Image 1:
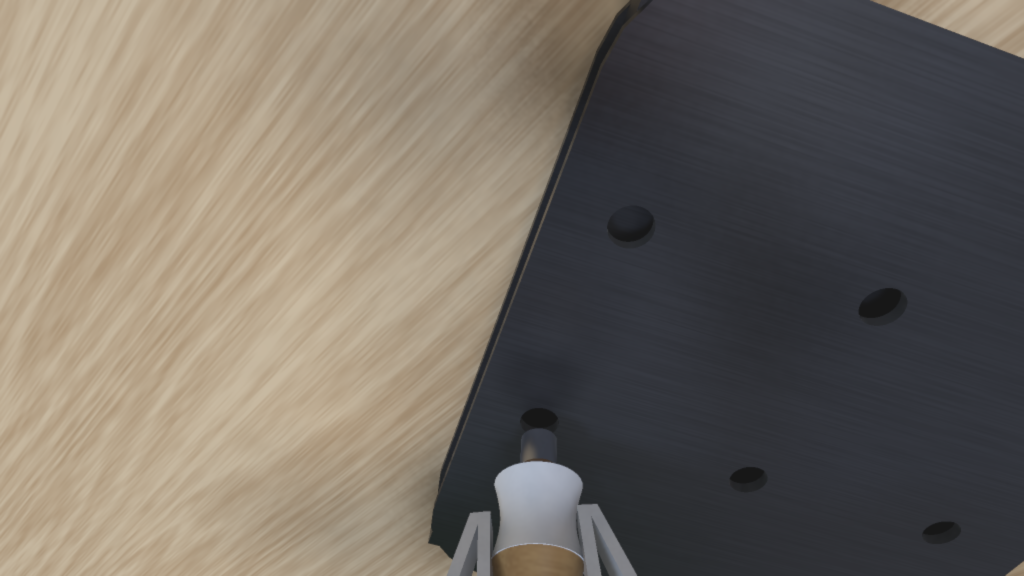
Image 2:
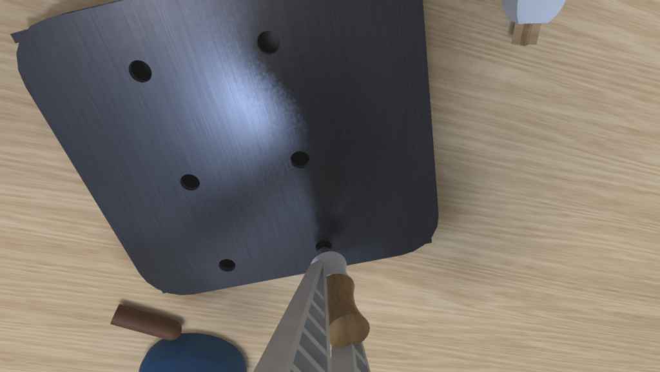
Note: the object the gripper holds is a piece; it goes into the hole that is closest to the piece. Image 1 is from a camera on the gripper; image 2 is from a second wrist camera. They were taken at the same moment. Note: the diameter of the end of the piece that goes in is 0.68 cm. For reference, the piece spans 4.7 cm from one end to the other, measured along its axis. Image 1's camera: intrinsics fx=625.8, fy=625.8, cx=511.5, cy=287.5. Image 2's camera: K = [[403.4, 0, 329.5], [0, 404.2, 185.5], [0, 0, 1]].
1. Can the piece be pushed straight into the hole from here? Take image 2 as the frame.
No. Tilt the piece's back end 8° left and 5° farther from the camera, pivoting on its tip. Then guide it straight in.
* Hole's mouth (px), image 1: [539, 422]
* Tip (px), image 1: [538, 438]
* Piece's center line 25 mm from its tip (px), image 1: [537, 569]
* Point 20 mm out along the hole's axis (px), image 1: [536, 505]
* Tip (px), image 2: [324, 253]
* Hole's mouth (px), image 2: [323, 246]
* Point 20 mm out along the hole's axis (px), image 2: [325, 278]
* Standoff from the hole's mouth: 4.4 mm
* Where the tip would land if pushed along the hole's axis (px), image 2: [323, 247]
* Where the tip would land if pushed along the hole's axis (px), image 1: [539, 422]

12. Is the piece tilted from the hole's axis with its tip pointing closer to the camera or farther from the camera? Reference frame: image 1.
Closer

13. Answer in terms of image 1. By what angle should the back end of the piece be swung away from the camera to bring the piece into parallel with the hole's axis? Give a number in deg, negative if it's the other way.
-10
